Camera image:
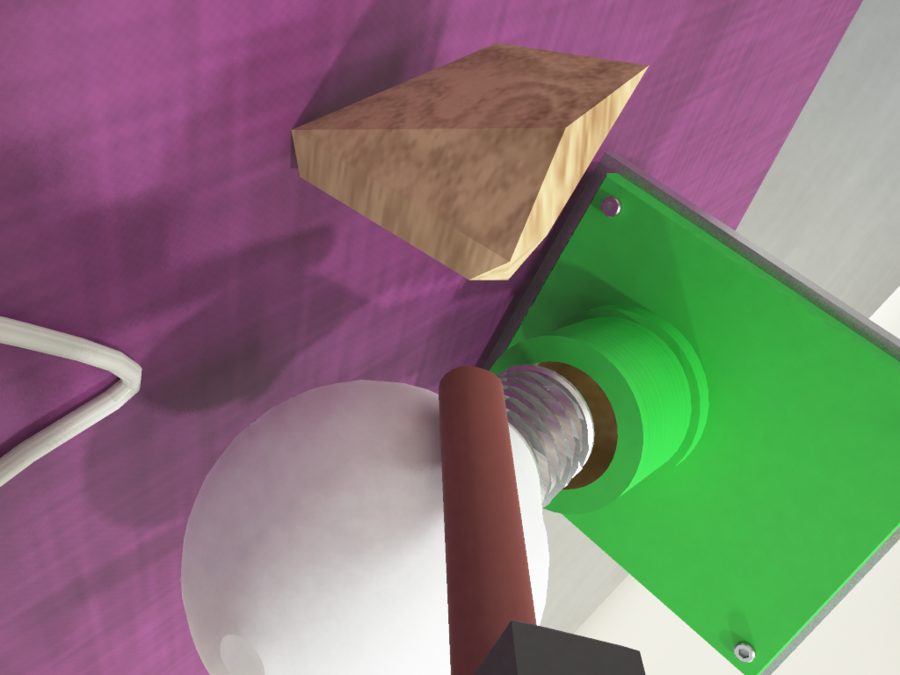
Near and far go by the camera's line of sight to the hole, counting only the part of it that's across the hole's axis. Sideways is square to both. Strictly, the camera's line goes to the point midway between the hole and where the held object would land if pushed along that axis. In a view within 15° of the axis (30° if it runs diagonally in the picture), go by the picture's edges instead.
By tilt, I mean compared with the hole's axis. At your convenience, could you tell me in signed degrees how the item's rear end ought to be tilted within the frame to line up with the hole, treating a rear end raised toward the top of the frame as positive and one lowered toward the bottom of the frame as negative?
+7°

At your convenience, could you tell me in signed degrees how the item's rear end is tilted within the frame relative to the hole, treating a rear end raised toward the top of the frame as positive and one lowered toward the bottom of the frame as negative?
-7°

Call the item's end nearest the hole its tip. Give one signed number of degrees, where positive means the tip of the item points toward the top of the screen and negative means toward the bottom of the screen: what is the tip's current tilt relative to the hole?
7

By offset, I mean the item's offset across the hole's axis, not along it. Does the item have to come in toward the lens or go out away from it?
in

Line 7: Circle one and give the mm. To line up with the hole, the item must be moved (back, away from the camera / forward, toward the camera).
Forward, toward the camera, 1 mm

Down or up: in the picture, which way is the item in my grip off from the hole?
up

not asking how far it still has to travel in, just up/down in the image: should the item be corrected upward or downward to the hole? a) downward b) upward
a
